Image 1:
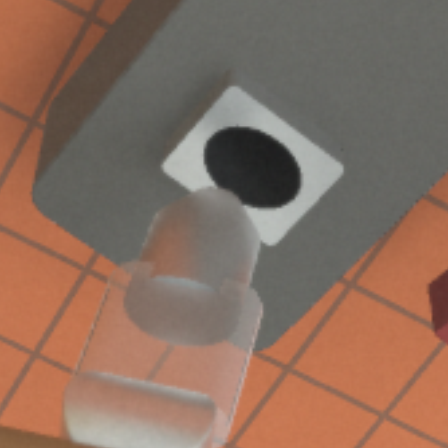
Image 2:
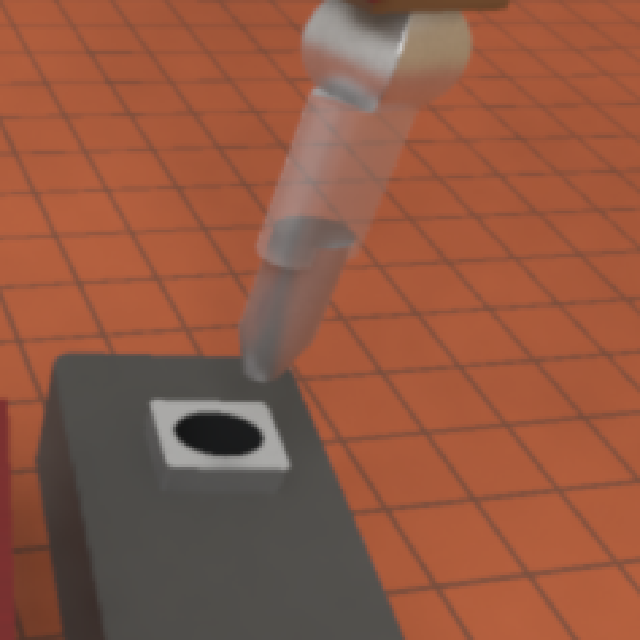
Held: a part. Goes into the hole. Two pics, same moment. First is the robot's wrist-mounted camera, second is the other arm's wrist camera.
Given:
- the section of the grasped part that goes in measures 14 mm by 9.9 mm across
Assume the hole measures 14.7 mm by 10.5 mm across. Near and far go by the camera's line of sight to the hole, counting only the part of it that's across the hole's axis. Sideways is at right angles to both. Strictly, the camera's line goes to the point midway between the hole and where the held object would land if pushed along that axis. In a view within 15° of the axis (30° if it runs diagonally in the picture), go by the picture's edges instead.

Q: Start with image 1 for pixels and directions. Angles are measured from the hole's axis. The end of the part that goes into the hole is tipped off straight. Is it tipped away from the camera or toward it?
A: toward
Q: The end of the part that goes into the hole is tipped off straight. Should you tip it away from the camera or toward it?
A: away
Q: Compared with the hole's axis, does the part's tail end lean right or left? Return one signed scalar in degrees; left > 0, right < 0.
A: 9
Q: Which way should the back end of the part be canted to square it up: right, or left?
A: It should be canted right.
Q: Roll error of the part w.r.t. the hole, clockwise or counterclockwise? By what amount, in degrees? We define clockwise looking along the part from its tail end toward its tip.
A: 31 deg counterclockwise
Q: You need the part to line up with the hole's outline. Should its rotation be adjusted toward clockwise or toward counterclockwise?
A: It should be adjusted toward clockwise.
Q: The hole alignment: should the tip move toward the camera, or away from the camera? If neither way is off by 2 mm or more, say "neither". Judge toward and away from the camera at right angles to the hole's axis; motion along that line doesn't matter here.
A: neither
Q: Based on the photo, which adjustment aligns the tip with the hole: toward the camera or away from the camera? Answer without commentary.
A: Away
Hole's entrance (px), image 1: [252, 168]
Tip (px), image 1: [216, 203]
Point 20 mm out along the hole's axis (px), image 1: [251, 249]
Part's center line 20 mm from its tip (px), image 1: [186, 294]
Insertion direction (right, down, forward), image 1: [0.08, -0.68, 0.73]
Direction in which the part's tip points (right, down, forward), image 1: [0.23, -0.70, 0.68]
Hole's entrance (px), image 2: [218, 433]
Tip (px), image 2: [261, 372]
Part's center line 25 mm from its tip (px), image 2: [318, 222]
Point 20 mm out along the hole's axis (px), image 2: [251, 333]
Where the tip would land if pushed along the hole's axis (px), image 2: [242, 426]
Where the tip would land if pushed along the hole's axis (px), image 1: [218, 159]
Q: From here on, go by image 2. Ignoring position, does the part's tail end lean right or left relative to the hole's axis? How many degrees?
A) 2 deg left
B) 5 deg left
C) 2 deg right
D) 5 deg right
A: C
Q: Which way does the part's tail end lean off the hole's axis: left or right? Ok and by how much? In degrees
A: 2 deg right
